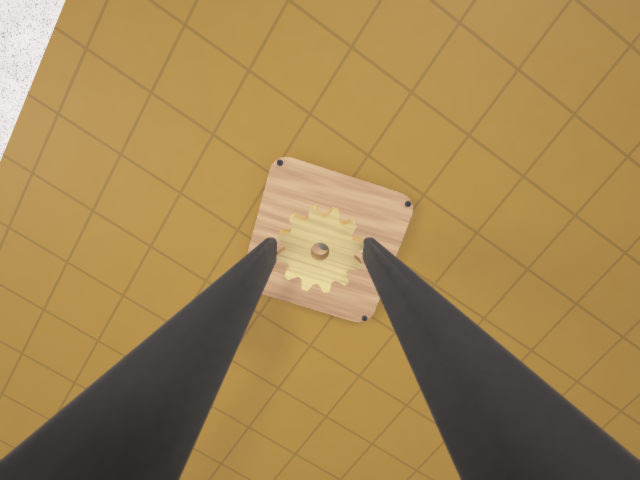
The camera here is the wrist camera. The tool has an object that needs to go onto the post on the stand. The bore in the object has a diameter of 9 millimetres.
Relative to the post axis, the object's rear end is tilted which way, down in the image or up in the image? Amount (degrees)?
down, 1 degree
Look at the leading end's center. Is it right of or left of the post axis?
left
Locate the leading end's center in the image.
[319, 246]
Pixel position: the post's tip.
[325, 242]
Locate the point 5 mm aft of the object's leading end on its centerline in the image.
[319, 249]
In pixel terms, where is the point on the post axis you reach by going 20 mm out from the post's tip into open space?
[325, 253]
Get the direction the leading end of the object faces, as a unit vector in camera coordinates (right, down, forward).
[0.00, -0.23, 0.97]
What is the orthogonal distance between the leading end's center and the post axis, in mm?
3.4 mm
